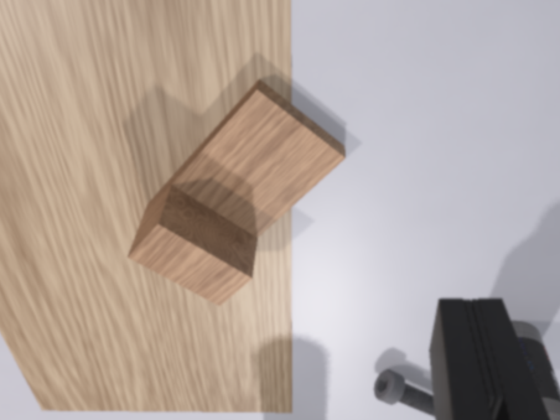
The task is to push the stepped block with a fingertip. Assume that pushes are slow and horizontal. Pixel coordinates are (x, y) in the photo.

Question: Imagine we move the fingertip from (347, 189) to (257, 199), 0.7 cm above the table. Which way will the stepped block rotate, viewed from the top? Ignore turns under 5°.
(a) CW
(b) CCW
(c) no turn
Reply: b
